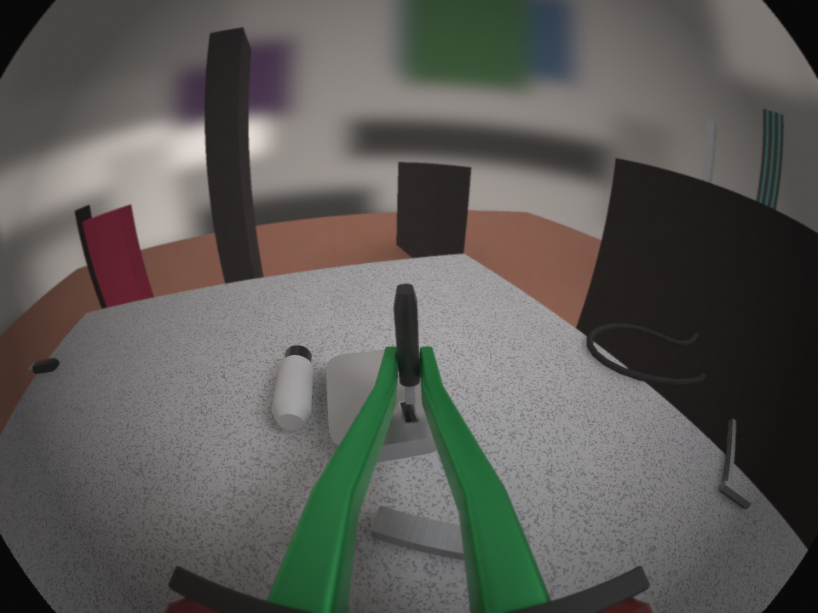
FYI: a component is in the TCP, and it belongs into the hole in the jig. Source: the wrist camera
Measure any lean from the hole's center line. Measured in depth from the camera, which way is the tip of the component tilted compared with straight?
Toward the camera
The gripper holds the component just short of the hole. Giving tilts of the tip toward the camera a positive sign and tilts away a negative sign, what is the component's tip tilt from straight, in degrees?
+2°
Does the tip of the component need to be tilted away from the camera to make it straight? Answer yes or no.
yes
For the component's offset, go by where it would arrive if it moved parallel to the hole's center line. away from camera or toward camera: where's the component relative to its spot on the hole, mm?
away from camera, 7.2 mm
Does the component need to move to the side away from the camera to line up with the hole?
No
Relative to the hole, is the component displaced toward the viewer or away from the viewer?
Away from the viewer
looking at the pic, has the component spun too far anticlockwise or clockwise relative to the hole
clockwise
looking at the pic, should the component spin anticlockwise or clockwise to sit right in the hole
anticlockwise
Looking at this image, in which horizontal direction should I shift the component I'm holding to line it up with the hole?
To the left.
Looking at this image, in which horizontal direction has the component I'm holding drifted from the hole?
To the right.
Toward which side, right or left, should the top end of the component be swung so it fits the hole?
right
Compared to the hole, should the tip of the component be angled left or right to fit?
Left.
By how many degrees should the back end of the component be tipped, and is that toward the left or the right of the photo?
5°, toward the right.
